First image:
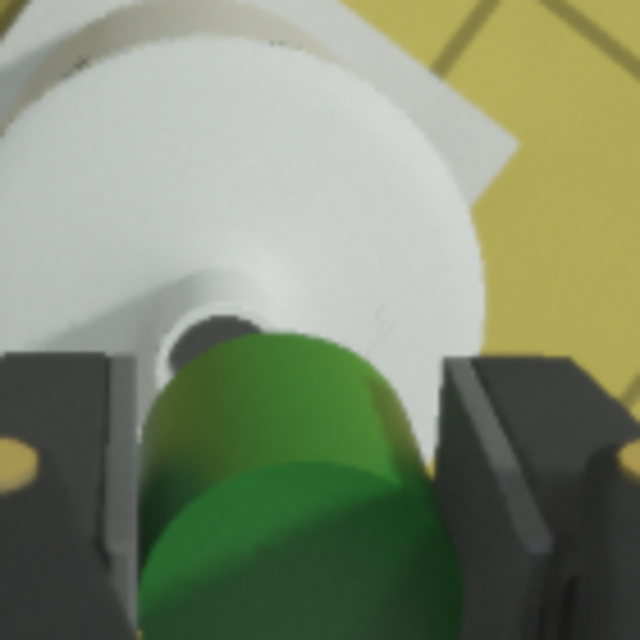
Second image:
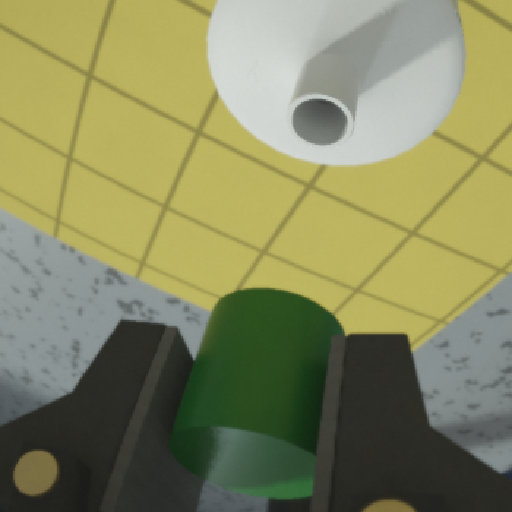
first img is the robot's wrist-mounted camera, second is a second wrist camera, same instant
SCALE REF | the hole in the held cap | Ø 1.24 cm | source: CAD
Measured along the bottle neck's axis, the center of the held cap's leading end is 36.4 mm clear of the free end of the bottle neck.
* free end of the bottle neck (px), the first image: (223, 370)
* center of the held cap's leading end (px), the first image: (276, 460)
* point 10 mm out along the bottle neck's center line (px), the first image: (230, 407)
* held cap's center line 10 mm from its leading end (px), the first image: (289, 537)
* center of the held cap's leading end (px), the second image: (277, 333)
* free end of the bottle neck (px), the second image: (319, 122)
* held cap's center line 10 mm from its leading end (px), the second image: (262, 402)
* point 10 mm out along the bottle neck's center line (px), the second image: (310, 162)
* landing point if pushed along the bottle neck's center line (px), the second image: (315, 146)
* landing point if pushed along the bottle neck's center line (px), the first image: (240, 313)
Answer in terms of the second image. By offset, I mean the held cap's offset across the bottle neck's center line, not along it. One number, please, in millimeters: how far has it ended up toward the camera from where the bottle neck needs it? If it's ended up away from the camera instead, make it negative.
-4.9 mm
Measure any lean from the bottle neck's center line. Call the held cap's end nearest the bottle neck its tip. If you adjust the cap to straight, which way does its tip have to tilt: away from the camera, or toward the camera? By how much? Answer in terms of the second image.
Toward the camera, 6 degrees
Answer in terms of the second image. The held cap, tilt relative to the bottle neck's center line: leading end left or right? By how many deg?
2° right
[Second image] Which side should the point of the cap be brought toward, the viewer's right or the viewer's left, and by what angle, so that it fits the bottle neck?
The viewer's left, 2°
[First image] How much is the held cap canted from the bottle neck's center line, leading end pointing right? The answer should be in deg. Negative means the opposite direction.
1
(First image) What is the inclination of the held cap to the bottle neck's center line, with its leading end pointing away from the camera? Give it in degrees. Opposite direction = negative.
-6
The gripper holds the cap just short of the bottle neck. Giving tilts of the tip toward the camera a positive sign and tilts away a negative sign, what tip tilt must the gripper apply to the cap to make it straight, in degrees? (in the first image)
-6°
